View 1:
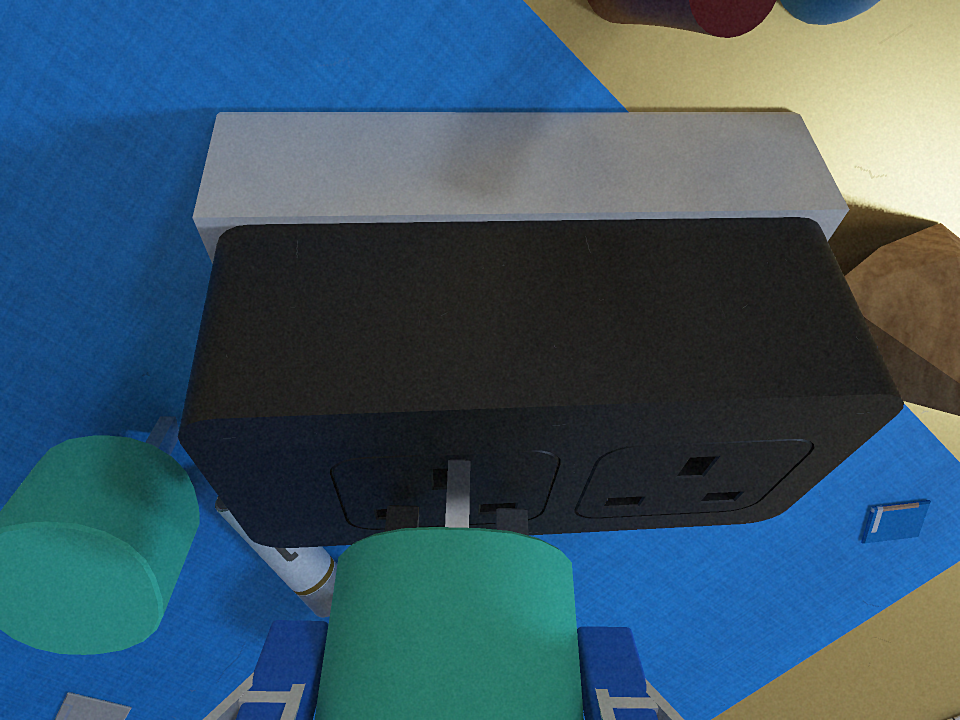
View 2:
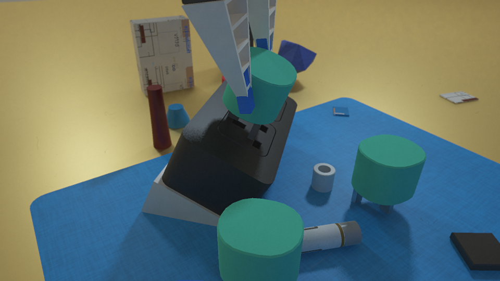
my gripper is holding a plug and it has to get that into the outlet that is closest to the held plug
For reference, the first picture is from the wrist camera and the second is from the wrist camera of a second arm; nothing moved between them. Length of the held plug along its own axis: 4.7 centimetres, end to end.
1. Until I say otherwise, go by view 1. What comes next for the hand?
Swing the plug's tail end 4.5 degrees to the right and 5.1 degrees further from the camera, pivoting on its tip. Move the plug 2.3 mm to the left and 5.7 mm further from the camera. Then guide it straight in.
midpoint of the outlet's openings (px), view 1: (446, 494)
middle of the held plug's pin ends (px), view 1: (458, 488)
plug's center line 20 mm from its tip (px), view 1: (454, 591)
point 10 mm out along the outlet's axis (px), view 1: (448, 542)
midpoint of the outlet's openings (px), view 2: (248, 129)
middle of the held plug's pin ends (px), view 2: (242, 122)
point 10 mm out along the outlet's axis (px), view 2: (255, 118)
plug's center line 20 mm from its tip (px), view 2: (252, 99)
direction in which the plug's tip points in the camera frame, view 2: [-0.34, 0.70, 0.63]
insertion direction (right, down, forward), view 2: [-0.43, 0.70, 0.56]
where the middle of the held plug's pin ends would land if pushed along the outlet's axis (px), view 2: (242, 123)
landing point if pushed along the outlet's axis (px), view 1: (458, 482)
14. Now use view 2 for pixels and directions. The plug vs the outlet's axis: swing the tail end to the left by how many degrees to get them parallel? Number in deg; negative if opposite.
-4.9
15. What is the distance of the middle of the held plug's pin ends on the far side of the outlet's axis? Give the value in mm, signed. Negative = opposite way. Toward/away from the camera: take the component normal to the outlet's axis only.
+2.1
